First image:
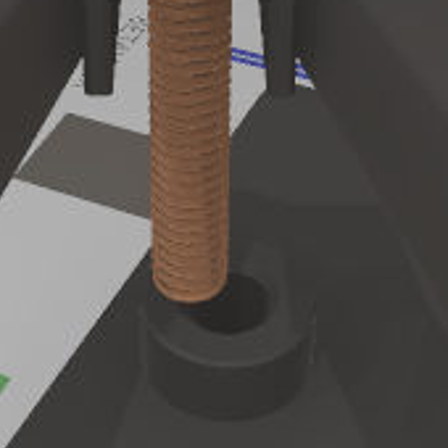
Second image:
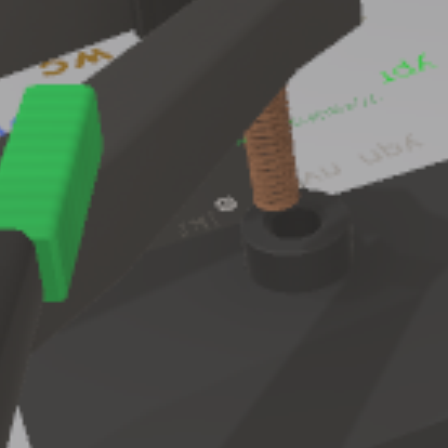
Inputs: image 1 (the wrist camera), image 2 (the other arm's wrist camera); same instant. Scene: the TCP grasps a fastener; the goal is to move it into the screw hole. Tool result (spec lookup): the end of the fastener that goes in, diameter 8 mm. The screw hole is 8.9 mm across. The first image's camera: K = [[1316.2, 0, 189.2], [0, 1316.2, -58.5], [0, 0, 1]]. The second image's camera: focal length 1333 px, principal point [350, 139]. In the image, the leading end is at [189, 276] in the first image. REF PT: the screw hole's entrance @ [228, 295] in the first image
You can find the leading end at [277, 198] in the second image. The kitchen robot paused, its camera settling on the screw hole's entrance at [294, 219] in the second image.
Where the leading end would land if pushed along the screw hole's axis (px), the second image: [278, 210]
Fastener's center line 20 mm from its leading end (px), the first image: [189, 125]
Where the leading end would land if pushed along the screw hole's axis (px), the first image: [189, 293]
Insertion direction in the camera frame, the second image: [0.08, 0.84, 0.54]
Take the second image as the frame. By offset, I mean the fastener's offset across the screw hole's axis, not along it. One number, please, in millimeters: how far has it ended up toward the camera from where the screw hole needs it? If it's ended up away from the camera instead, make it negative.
-3.2 mm
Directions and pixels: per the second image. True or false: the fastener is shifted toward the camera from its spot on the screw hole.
False
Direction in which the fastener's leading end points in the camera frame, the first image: [0.00, 0.86, 0.51]
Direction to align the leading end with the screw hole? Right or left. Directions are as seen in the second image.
Right
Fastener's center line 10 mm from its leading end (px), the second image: [270, 148]
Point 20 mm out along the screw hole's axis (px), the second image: [282, 117]
